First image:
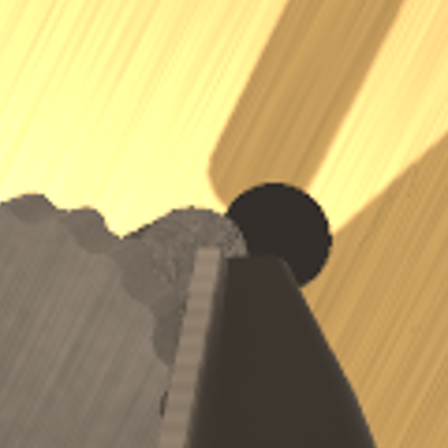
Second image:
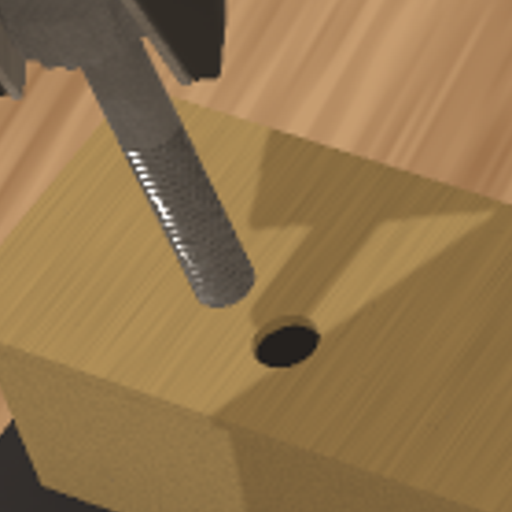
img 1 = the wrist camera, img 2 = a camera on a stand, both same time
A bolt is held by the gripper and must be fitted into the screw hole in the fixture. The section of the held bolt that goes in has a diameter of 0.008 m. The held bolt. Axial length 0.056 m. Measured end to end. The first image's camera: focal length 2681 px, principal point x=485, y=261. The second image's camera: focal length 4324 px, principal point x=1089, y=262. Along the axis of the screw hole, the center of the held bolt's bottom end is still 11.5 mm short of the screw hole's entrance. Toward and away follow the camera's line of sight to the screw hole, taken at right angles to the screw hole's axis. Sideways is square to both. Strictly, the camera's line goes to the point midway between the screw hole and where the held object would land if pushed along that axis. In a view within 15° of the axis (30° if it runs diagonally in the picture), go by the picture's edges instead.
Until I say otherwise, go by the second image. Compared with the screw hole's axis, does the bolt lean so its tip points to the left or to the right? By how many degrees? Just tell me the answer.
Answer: right, 4.6 degrees
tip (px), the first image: x=196, y=258
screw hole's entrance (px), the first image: x=275, y=239
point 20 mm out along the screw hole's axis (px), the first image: x=252, y=270
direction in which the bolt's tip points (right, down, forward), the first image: [0.08, -0.12, 0.99]
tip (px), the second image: x=225, y=285
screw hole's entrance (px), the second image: x=285, y=341
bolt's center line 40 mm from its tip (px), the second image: x=116, y=63
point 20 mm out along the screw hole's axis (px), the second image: x=248, y=235
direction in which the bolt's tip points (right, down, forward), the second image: [0.17, 0.65, 0.74]
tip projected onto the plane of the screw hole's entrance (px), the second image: x=247, y=345
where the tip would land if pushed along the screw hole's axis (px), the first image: x=212, y=240
